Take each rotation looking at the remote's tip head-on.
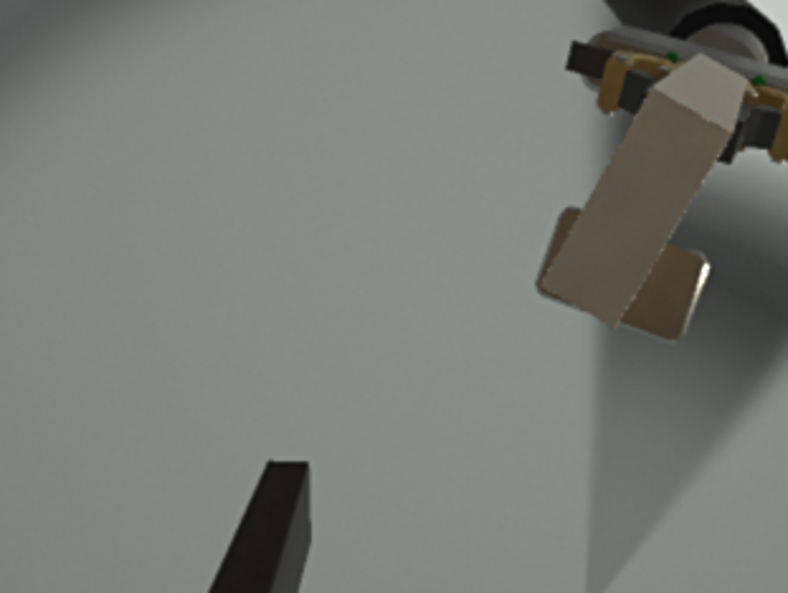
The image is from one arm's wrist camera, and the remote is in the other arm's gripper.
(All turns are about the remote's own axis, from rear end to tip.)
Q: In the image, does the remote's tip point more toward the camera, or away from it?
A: Toward
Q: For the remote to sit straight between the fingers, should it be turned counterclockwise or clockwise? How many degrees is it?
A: 14° counterclockwise
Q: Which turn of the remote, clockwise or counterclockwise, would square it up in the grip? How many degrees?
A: 14° counterclockwise
